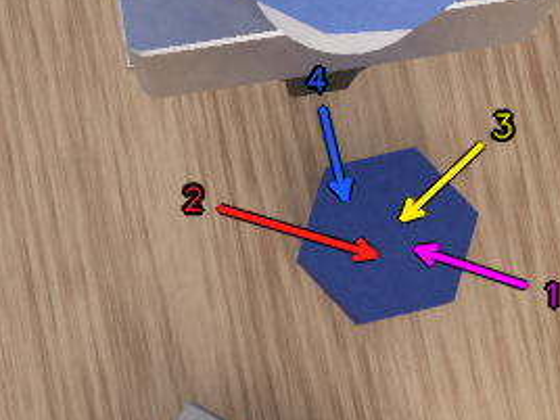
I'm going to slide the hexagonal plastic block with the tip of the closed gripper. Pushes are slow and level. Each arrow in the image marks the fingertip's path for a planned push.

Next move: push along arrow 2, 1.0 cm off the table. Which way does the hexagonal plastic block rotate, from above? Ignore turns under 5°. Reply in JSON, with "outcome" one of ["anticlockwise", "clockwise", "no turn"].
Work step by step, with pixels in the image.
The push goes from (220, 208) to (373, 254).
In the image, it goes mostly right.
The center of mass is at (384, 238).
The push's line passes below the center of mass.
Pushing right, below the center of mass, turns it counterclockwise.
Answer: {"outcome": "anticlockwise"}
